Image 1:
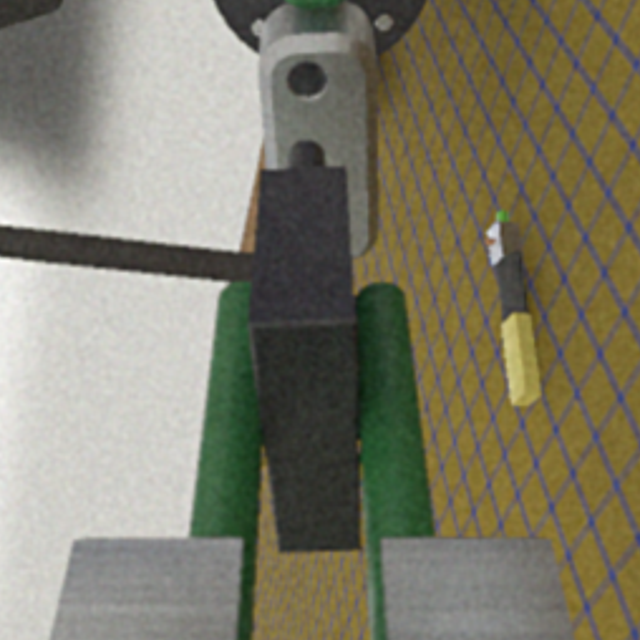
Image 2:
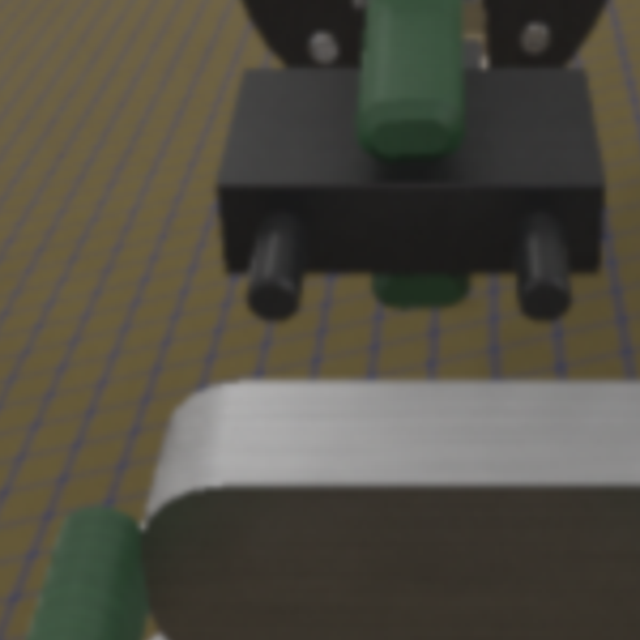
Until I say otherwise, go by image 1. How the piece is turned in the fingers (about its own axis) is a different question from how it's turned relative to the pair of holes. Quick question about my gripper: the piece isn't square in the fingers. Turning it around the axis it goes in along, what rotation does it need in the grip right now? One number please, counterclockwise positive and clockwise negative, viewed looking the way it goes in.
-3°
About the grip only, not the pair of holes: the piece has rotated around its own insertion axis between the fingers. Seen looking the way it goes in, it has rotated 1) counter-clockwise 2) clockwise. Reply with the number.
1
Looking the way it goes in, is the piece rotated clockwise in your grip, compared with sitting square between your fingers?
No
